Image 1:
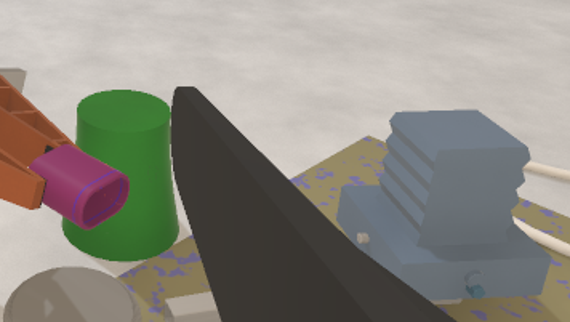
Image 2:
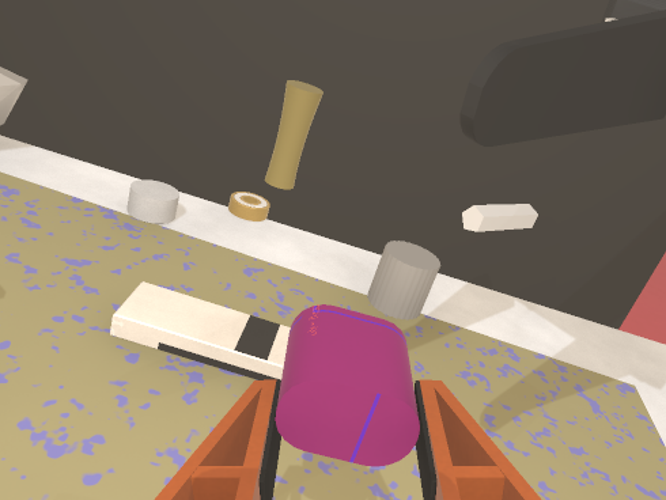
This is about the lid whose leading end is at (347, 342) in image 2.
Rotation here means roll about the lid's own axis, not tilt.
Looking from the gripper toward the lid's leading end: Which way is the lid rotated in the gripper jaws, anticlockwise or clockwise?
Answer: clockwise
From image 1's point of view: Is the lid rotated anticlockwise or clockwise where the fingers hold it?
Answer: anticlockwise
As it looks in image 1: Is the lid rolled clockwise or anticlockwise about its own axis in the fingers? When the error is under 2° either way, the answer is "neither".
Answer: anticlockwise
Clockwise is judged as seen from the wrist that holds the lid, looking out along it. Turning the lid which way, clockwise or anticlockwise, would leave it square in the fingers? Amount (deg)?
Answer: anticlockwise, 17°
